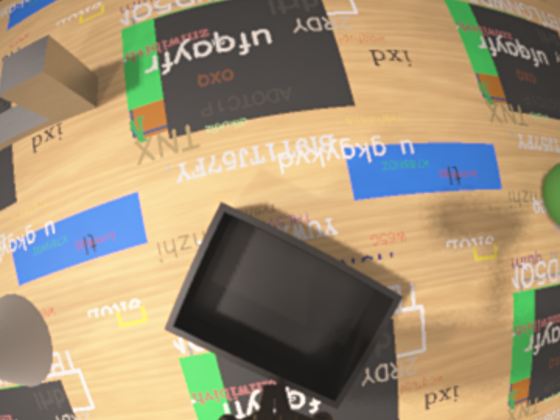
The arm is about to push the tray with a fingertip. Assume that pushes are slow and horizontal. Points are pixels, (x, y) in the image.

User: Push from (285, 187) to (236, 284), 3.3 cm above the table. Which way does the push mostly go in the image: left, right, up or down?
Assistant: down

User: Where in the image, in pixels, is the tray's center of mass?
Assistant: (282, 303)

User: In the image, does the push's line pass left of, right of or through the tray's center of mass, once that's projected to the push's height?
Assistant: Left of it

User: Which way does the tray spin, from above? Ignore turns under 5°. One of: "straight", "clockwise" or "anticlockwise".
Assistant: anticlockwise
